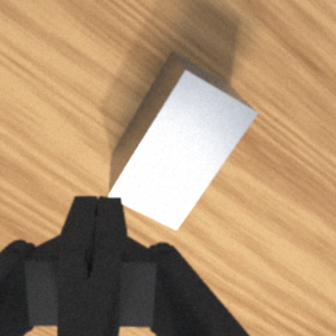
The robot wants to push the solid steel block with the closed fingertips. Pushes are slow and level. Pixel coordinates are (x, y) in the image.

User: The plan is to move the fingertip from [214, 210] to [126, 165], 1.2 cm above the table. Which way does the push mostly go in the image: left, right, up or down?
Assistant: left

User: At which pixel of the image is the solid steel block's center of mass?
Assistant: [174, 136]

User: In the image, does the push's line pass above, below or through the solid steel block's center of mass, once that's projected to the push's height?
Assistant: Below it

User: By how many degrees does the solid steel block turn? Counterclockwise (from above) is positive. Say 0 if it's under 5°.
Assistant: -51
